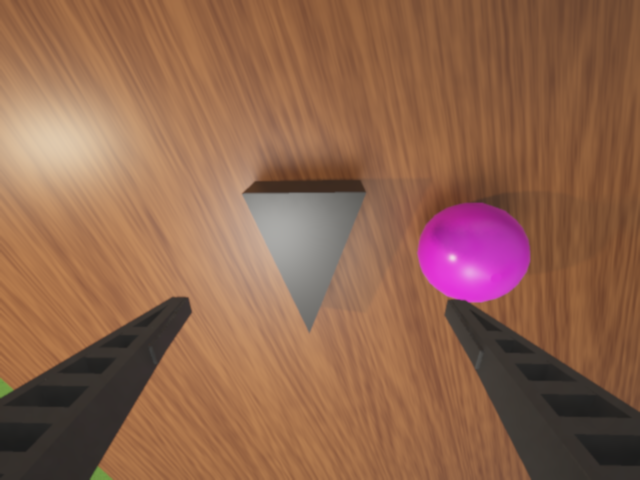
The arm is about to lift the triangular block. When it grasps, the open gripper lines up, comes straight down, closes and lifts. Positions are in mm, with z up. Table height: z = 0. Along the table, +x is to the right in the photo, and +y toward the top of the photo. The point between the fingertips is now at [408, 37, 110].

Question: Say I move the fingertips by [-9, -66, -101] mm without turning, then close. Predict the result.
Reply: It's held firmly, and lifts cleanly.

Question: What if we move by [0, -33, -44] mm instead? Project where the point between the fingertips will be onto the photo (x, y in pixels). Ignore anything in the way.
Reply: [319, 305]

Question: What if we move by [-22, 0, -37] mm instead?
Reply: [273, 257]

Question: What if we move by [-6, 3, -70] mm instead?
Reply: [311, 226]

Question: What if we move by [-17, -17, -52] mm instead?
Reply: [289, 272]

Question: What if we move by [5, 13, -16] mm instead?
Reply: [330, 253]

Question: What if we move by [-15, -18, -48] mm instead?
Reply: [291, 277]

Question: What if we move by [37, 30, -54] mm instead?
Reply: [395, 188]

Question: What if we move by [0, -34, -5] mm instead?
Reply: [317, 364]
